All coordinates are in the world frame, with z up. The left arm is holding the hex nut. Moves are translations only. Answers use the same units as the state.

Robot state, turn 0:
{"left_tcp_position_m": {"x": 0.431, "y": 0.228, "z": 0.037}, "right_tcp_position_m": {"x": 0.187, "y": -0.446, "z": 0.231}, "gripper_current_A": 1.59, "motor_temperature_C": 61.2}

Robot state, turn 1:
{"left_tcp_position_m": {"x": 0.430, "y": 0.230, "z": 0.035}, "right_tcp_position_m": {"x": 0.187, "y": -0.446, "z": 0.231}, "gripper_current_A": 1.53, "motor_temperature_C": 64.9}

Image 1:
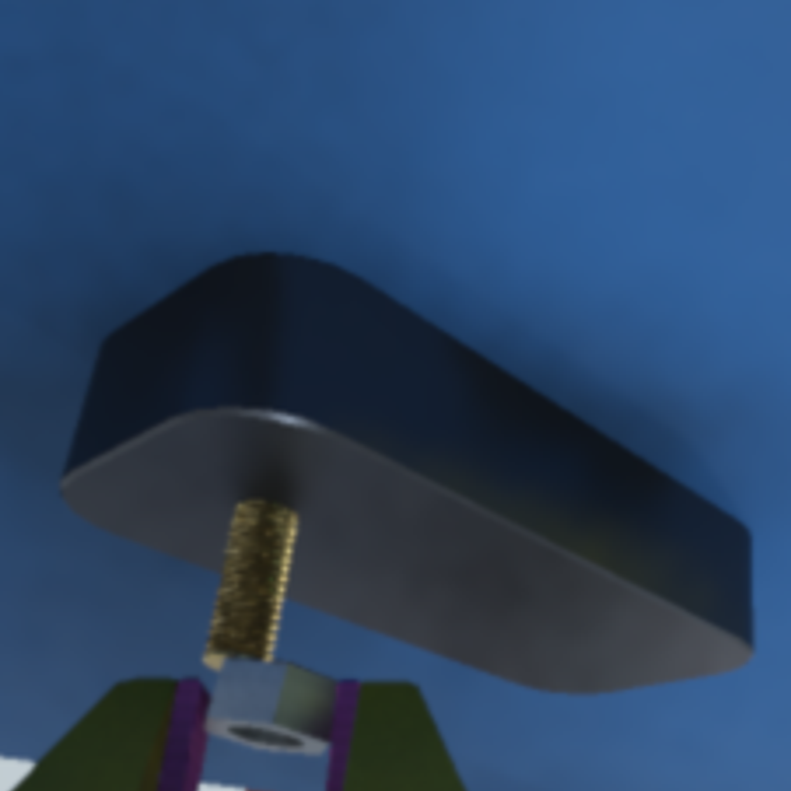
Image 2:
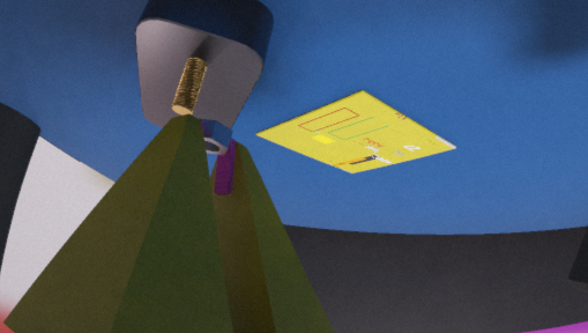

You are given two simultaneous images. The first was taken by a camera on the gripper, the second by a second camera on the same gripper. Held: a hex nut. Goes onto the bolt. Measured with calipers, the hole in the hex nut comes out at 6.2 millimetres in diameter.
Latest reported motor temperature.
64.9 C
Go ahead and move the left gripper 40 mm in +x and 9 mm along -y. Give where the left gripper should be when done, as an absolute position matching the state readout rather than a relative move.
{"x": 0.470, "y": 0.221, "z": 0.035}
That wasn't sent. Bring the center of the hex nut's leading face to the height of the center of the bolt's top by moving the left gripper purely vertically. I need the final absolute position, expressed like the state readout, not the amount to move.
{"x": 0.430, "y": 0.230, "z": 0.032}
